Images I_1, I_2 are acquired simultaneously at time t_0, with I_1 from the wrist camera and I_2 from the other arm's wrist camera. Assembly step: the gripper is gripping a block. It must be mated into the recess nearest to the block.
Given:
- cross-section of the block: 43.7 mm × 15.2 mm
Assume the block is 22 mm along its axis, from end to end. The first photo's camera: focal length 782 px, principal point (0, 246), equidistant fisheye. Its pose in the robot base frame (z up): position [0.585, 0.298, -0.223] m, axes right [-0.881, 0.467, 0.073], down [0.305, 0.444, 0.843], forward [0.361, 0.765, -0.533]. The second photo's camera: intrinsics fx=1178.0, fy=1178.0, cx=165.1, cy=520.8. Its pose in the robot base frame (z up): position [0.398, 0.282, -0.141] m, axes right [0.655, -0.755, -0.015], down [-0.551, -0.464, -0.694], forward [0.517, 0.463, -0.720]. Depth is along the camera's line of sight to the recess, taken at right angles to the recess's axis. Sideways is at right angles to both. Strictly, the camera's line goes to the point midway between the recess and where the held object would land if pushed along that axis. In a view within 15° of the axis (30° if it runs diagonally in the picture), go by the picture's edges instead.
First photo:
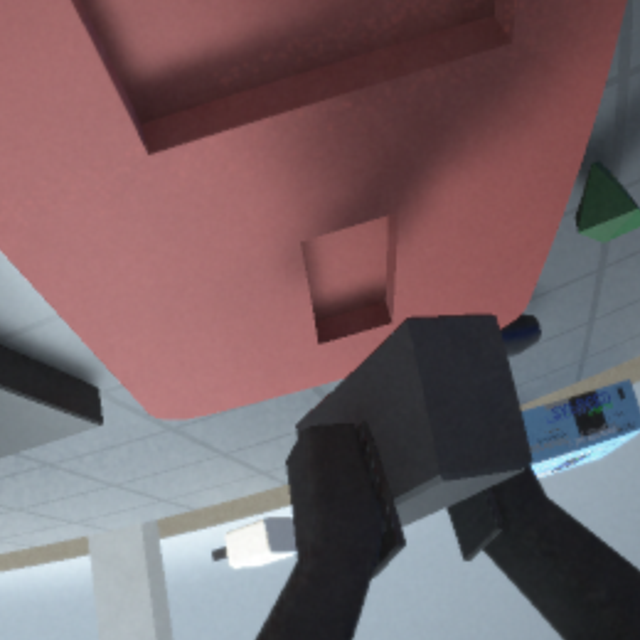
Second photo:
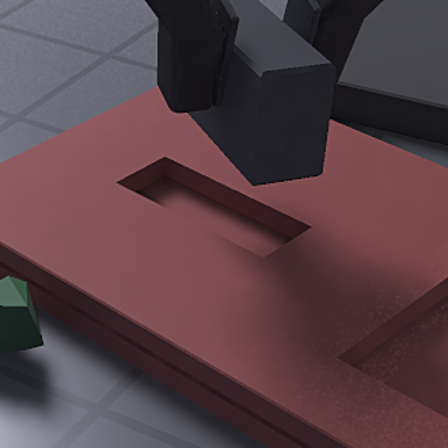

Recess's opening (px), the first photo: (353, 288)
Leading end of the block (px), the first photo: (384, 373)
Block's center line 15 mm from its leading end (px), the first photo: (402, 465)
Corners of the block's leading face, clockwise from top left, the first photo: (300, 419), (407, 317), (487, 313), (367, 414)
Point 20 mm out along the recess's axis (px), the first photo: (384, 392)
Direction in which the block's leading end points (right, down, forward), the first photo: [-0.01, -0.86, 0.51]
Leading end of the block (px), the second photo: (242, 135)
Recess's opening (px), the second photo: (211, 204)
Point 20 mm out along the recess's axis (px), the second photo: (212, 119)
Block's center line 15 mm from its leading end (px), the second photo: (247, 62)
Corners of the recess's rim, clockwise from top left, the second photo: (115, 182), (164, 156), (312, 227), (263, 257)
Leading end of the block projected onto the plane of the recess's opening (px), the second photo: (239, 217)
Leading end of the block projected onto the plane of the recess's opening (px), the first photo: (352, 267)

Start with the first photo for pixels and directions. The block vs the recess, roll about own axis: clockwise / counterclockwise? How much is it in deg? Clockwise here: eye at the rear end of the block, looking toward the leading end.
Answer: 25° clockwise

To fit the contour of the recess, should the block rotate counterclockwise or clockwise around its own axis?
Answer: Counterclockwise

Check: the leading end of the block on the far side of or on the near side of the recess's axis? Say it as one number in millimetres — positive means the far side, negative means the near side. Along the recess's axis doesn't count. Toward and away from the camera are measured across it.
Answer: -8.2

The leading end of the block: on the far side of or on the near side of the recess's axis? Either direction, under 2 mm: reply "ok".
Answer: Near side

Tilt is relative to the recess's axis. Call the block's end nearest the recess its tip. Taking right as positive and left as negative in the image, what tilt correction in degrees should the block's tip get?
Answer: -4°
